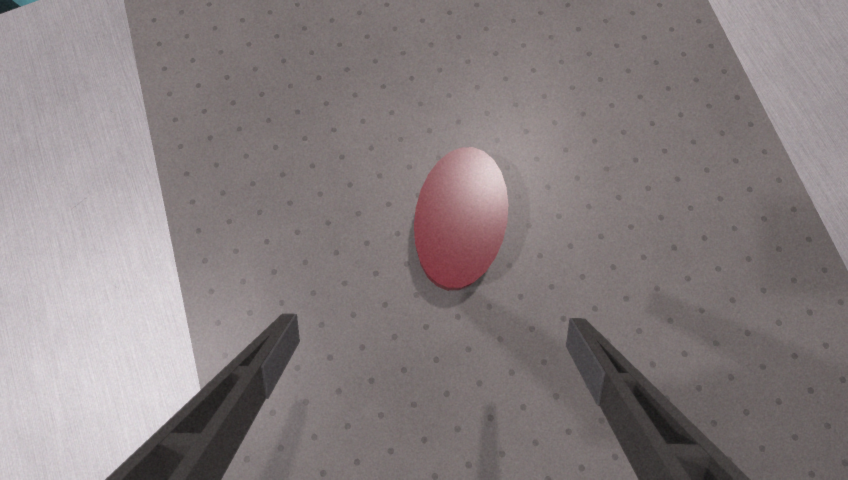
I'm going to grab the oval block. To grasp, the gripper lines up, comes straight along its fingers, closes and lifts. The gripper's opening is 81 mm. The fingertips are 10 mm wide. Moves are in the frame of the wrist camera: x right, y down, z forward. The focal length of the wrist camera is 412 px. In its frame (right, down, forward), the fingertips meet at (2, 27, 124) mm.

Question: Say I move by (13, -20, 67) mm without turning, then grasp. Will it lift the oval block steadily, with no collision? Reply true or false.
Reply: false

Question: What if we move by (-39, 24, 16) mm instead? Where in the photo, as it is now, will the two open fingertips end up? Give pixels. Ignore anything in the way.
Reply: (199, 386) and (435, 391)

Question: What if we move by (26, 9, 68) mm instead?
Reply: (397, 317) and (571, 319)
